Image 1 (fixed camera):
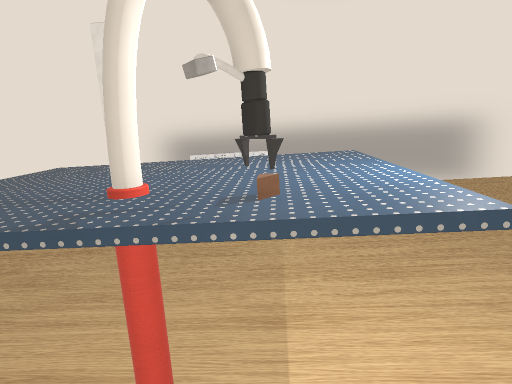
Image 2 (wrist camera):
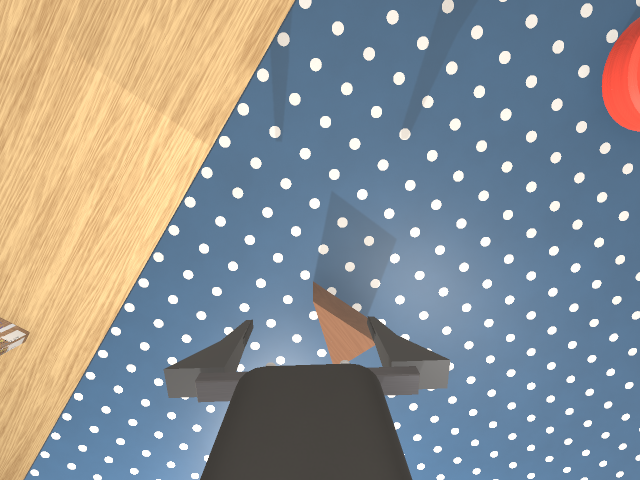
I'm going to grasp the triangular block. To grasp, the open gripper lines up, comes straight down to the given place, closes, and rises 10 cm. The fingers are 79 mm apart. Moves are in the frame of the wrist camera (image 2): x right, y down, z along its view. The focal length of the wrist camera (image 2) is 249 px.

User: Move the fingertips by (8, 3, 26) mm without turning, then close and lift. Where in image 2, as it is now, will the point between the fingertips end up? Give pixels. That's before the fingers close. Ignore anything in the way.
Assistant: (321, 314)

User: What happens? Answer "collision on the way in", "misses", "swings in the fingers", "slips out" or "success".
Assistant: success
